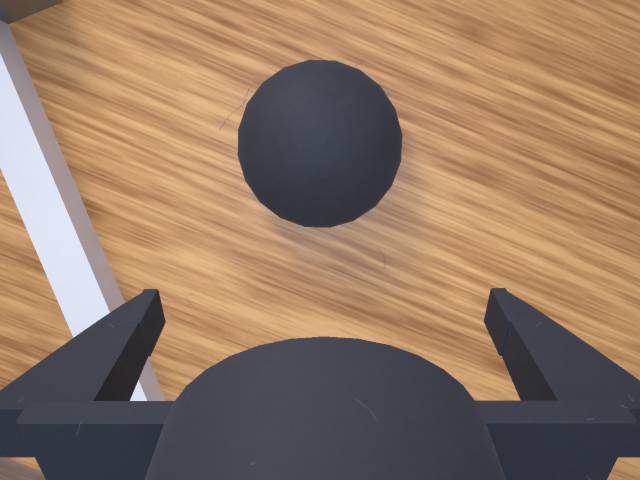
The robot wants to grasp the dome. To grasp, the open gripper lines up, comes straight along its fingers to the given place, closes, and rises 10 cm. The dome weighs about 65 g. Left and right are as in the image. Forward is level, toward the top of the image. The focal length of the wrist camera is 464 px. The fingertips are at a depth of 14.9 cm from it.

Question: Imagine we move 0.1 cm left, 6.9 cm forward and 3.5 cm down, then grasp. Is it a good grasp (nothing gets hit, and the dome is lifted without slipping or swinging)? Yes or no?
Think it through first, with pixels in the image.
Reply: Open fingertips: (186, 109) and (456, 107)
Their height above the table: 3.3 cm
Way in: clear.
The fingers overlap it by 0.7 cm from their tips.
They meet a corner or a slope.
That's too steep for friction to hold.
Answer: No
